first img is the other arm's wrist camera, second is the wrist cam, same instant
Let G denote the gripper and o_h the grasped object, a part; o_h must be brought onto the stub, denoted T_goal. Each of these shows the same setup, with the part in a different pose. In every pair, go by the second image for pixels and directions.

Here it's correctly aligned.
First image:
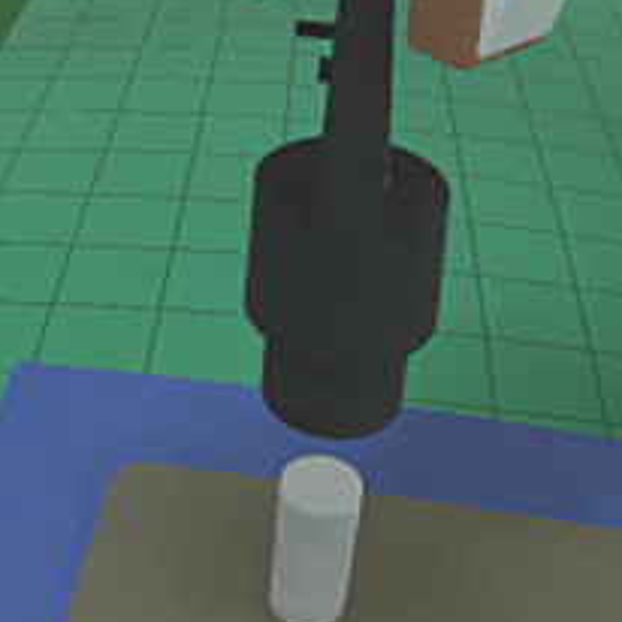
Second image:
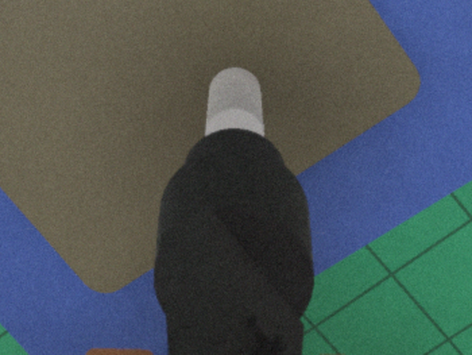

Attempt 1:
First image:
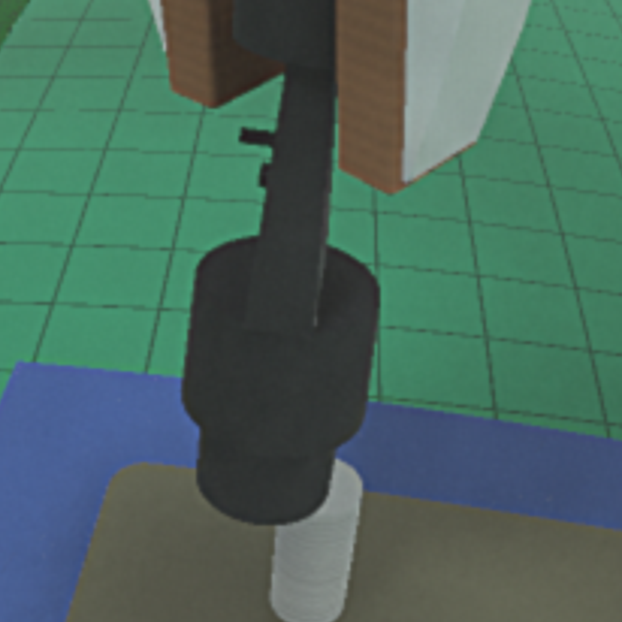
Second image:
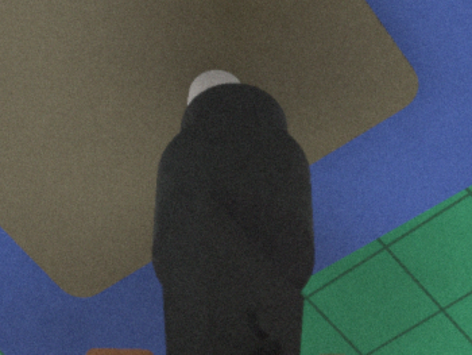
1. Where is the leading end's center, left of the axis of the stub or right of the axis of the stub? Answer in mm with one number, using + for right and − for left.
3.3

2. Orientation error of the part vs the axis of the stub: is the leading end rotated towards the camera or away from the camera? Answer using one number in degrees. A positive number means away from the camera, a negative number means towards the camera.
-5

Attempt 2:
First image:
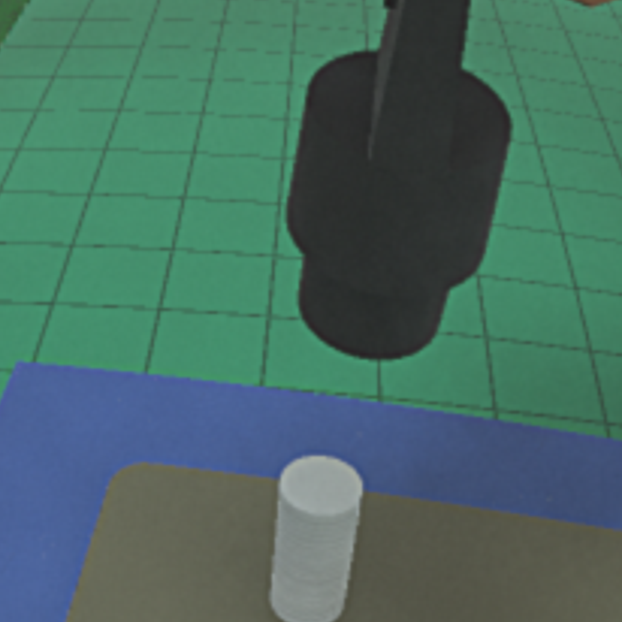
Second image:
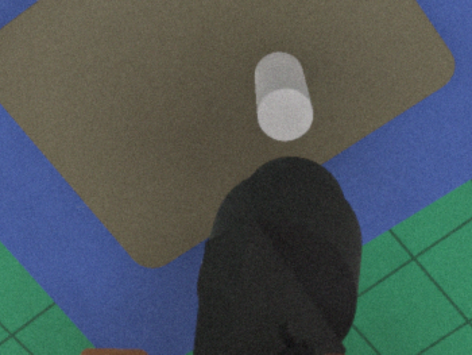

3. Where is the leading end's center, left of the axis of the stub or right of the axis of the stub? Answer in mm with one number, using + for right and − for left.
-1.0

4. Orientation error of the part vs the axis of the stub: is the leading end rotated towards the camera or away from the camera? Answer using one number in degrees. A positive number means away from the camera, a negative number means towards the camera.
7

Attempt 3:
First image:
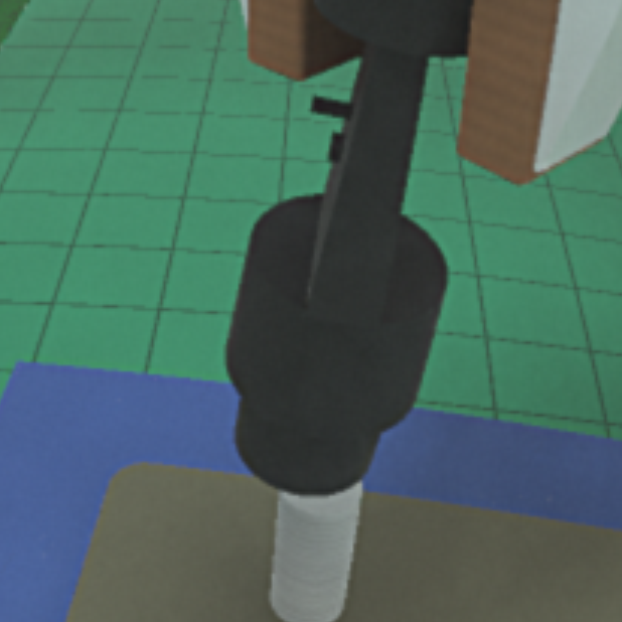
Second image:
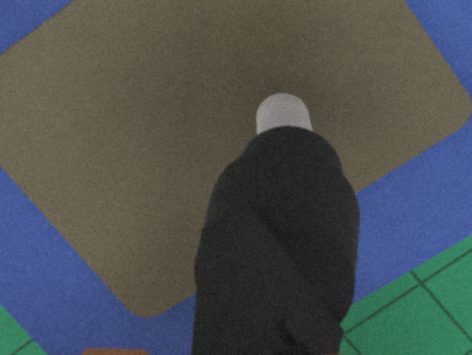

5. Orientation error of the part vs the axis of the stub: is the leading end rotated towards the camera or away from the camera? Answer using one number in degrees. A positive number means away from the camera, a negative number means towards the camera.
2

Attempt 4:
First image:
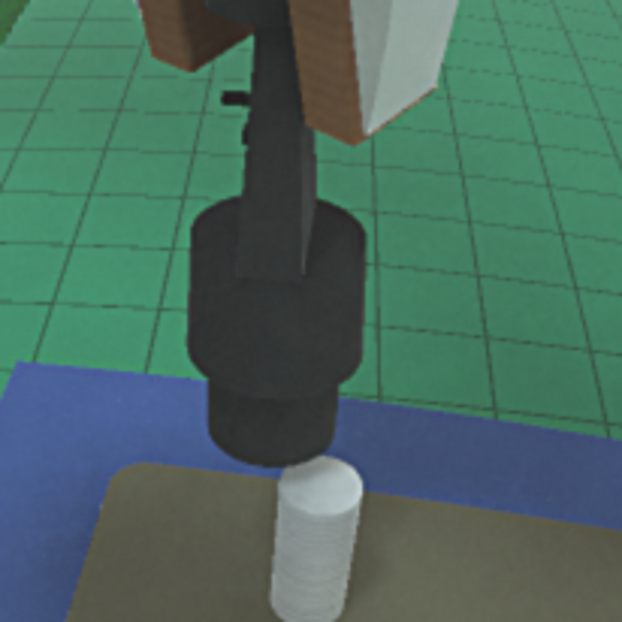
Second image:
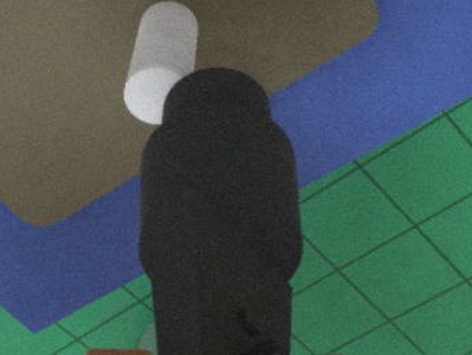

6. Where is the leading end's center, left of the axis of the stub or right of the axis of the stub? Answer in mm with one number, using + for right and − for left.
9.9

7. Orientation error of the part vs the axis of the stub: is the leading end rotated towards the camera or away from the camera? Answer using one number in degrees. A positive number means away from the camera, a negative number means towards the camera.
-1

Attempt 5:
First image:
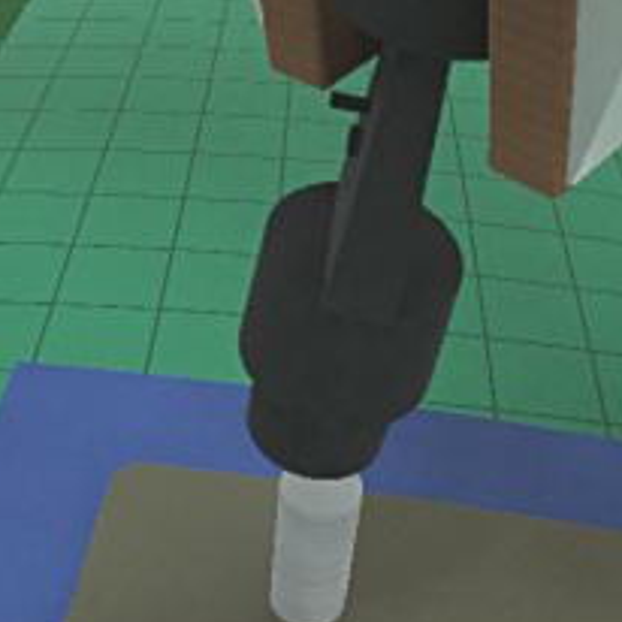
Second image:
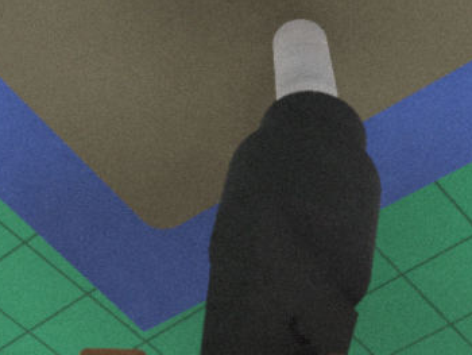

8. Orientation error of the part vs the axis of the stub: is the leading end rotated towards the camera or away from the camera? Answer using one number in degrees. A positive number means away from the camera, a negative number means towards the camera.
4
